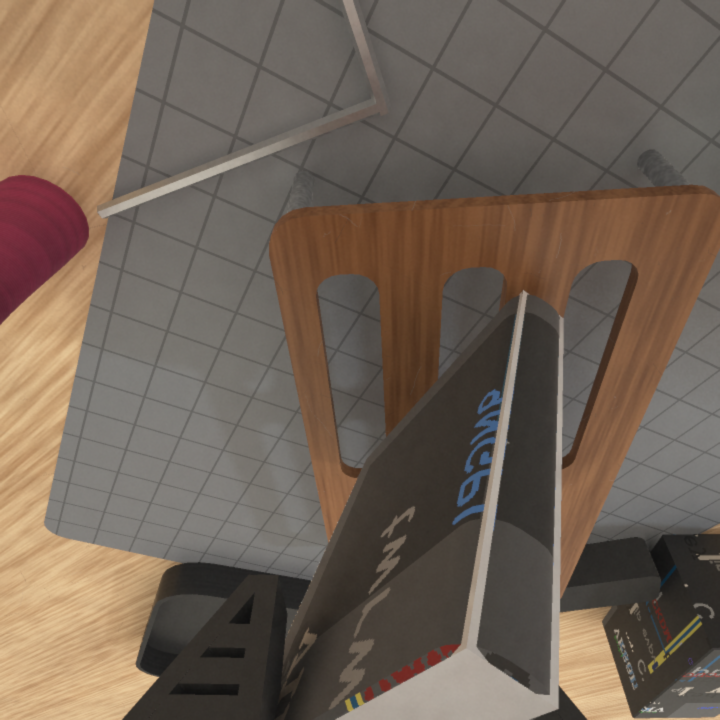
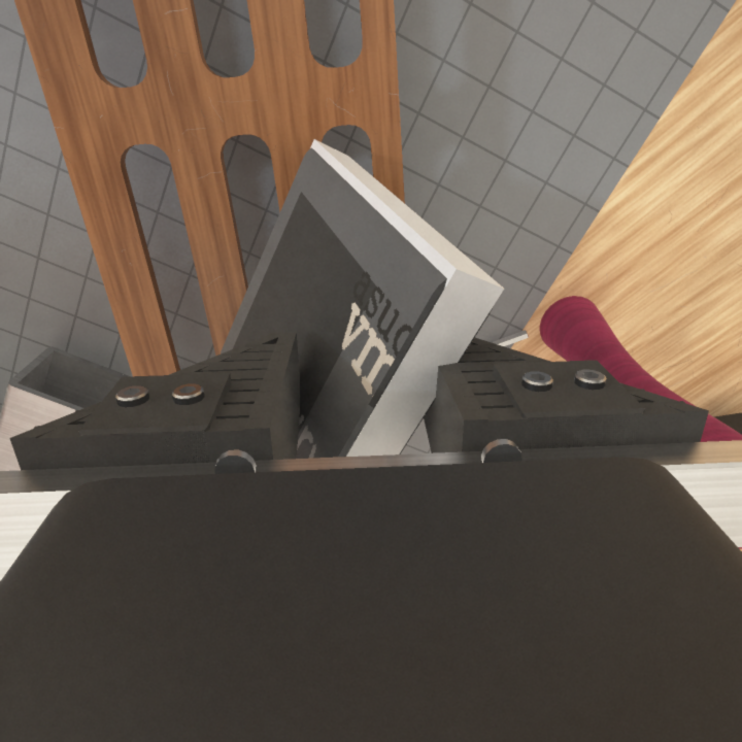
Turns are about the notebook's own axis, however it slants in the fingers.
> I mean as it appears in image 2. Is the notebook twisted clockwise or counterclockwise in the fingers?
clockwise
